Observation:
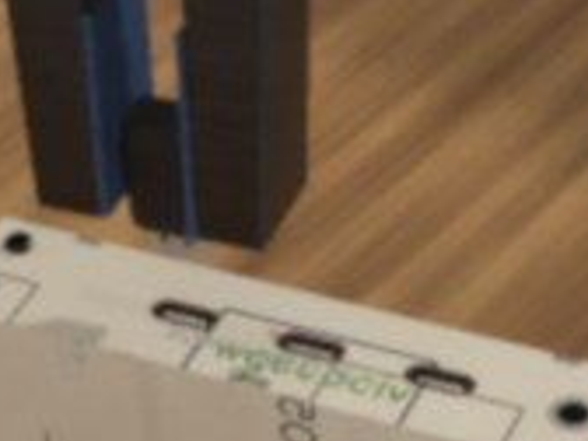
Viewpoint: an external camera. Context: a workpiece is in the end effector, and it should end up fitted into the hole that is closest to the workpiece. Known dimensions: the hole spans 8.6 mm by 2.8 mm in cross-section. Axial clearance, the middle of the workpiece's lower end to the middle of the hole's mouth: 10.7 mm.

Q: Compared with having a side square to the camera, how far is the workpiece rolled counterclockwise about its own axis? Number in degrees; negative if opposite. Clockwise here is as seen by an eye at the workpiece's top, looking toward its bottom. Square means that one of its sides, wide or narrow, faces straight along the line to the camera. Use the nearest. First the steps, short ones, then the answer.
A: Across its bottom, its midline runs from x=155, y=246 to x=209, y=257
Square to the camera, that would run from x=153, y=256 to x=211, y=247
So it's rolled about 29° clockwise
So: -29
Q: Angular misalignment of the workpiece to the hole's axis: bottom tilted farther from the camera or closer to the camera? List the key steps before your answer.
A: If it were straight, the workpiece would be seen about 52° from end-on
It's seen about 45° from end-on
Its top leans 52 - 45 = 7° closer to the camera, so its bottom points farther from the camera
So: Farther
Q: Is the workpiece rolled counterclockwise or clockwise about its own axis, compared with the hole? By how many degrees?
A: 3° counterclockwise
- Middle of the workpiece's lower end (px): x=182, y=252
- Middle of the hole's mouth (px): x=185, y=314
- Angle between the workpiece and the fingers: 9°
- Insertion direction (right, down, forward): [0.01, 0.82, 0.57]
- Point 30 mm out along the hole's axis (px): x=172, y=141
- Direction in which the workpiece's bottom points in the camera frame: [0.06, 0.73, 0.68]
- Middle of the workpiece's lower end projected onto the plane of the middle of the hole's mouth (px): x=187, y=312
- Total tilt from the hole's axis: 9°
